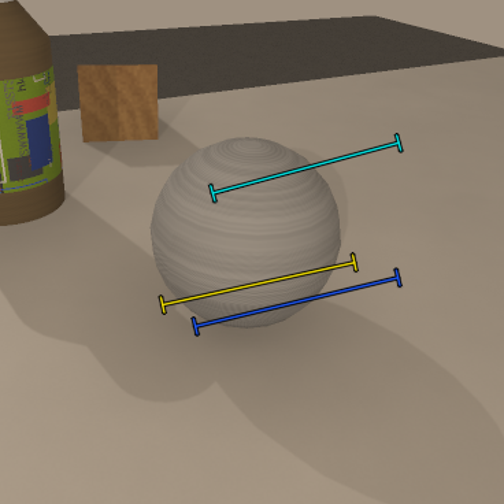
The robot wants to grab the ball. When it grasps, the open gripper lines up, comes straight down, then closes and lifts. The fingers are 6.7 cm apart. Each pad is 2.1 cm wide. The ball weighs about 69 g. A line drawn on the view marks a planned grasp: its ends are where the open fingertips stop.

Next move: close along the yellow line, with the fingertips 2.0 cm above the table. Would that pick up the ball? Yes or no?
Yes
